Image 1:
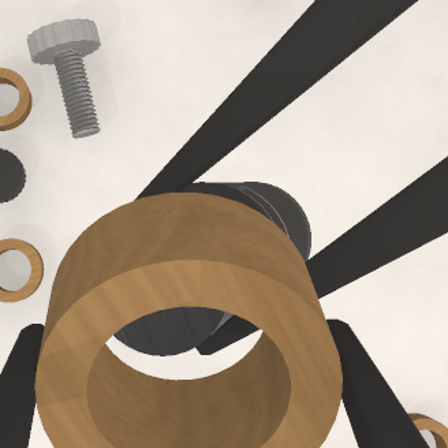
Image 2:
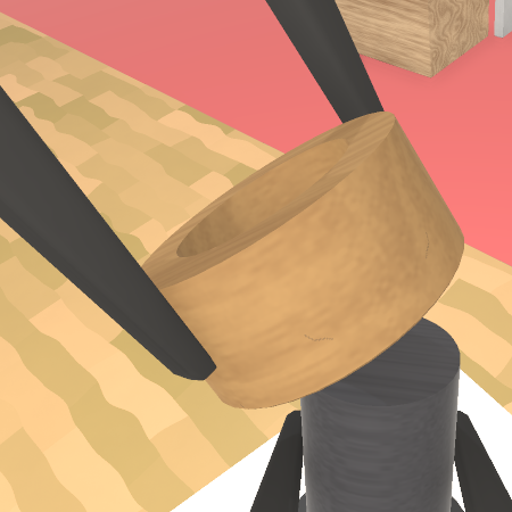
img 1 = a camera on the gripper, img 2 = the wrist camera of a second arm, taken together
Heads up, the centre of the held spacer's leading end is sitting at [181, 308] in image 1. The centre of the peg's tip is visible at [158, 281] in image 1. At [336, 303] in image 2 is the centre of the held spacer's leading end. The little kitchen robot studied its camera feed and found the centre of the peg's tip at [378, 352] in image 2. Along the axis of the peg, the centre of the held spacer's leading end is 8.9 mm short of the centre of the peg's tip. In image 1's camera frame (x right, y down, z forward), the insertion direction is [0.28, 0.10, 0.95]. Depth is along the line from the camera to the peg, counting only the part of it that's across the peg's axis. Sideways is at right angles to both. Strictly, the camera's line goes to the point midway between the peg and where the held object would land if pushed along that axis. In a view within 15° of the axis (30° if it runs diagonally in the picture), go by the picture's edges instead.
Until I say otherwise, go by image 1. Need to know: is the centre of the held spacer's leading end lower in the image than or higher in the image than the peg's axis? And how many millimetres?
lower, 4.4 mm
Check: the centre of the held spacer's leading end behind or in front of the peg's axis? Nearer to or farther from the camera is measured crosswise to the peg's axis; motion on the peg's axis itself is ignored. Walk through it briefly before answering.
Image 1: leading end at [181, 308], peg at [158, 281]
Image 2: leading end at [336, 303], peg at [378, 352]
Let g be the gap along the axis, d the offset away from image 1's camera, and s the offset downward in image 1
s ≈ 4.4 mm
In image 1 it looks -1.3 mm out along the axis: 0.29 g + 0.95 d - 0.07 s = -1.3
In image 2 it looks 5.4 mm out along the axis: 0.81 g + 0.58 d + 0.06 s = 5.4
Solving: g = 9.1 mm, d = -3.8 mm
So: in front
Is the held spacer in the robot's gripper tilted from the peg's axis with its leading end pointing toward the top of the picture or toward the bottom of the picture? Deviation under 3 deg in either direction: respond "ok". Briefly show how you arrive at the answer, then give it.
Leading end at [181, 308]
10 mm back along its center line: [186, 362]
If it were straight, that would be at [160, 322]
The difference has a component of 47.8 px toward the bottom of the picture
At about 9.39 px/mm, that's 47.8 / 9.39 = 5.1 mm
Its rear end leans asin(5.1 / 10) = 31° that way, so its leading end points toward the top of the picture
So: up
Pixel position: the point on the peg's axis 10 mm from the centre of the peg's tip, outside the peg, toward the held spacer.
[136, 291]
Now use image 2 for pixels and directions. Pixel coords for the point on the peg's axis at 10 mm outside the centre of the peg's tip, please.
[379, 280]
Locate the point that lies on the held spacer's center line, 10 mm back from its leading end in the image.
[287, 232]
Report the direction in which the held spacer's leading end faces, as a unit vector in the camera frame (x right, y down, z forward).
[0.52, 0.80, 0.29]
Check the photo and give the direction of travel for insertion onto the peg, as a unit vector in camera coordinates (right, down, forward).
[0.01, 0.91, 0.41]
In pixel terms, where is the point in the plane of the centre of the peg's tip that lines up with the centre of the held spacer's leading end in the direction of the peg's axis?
[338, 368]
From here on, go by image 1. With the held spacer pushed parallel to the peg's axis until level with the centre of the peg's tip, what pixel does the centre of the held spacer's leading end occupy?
[197, 298]
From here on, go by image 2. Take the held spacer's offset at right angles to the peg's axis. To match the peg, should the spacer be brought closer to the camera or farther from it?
Farther
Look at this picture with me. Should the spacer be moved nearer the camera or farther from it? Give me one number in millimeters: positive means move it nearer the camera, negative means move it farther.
-3.1 mm
